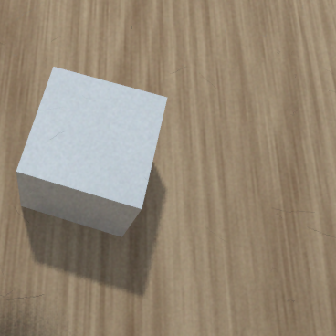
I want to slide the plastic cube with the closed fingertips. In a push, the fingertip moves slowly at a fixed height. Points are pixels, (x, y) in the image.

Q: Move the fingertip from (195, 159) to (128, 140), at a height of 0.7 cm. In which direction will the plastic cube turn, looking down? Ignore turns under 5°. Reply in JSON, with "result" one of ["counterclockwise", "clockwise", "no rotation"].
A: {"result": "counterclockwise"}
